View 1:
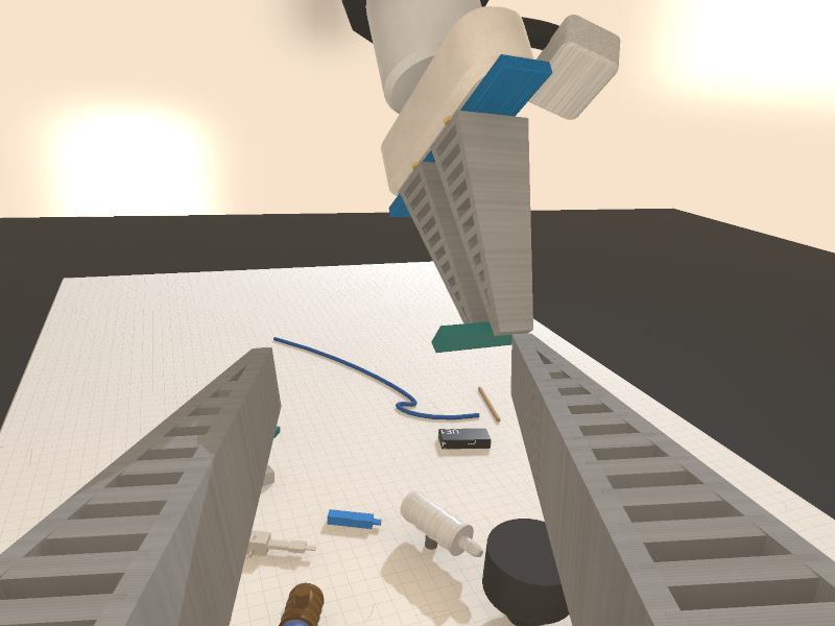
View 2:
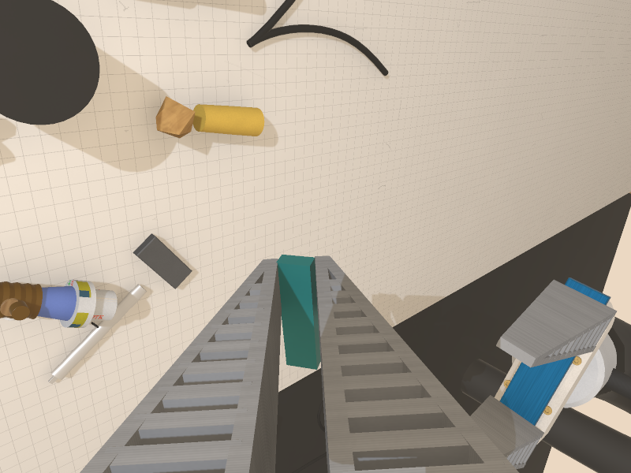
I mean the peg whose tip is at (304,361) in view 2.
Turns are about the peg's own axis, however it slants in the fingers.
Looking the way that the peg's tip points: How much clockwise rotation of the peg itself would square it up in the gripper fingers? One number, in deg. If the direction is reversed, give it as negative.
-18
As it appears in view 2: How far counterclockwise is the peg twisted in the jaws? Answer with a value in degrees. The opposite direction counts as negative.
-18
